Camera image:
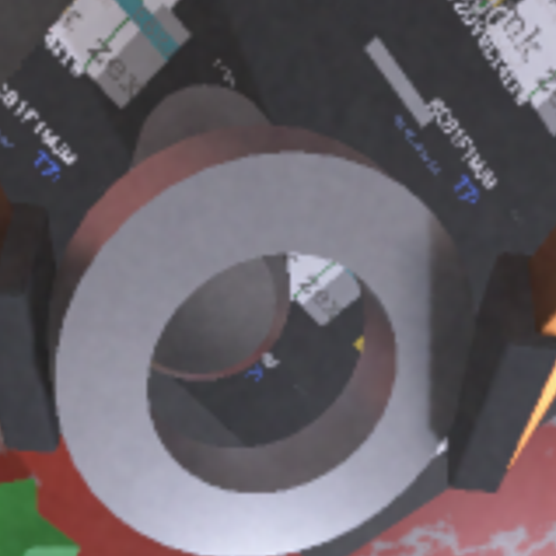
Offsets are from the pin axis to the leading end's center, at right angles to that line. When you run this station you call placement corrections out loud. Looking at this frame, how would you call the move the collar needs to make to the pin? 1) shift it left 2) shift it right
1

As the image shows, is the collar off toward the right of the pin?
Yes

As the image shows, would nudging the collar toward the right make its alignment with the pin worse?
Yes

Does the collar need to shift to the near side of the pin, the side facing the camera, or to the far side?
near

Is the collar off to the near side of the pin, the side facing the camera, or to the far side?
far

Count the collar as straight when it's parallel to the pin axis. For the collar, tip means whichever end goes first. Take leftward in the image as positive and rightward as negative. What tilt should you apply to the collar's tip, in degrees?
-14°

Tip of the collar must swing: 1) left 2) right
2

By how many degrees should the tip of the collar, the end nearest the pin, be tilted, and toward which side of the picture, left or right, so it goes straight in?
14° to the right

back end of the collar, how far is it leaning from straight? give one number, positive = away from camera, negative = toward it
-3°
